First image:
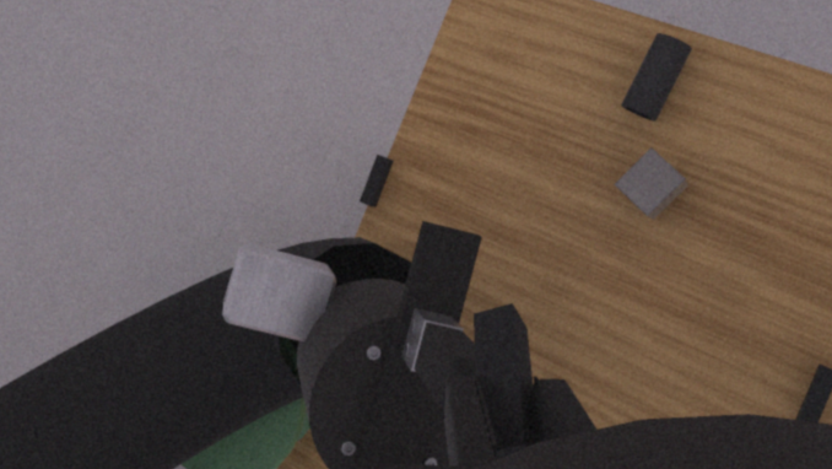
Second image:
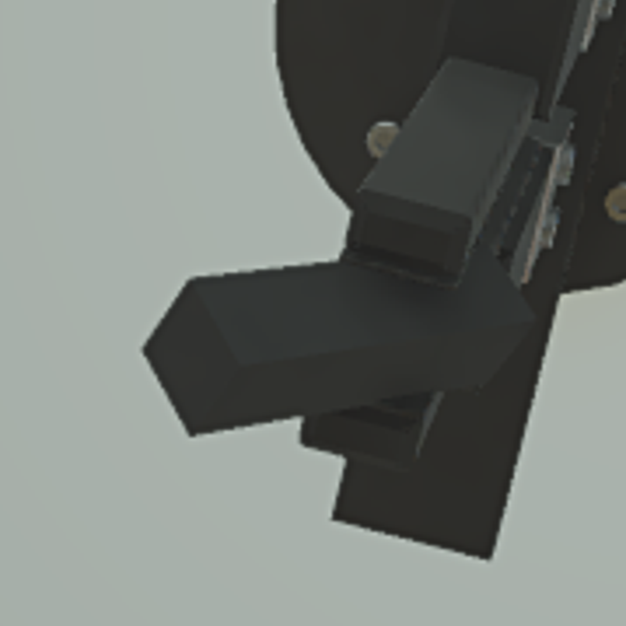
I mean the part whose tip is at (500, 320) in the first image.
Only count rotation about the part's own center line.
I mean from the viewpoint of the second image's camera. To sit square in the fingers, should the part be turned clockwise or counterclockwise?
counterclockwise
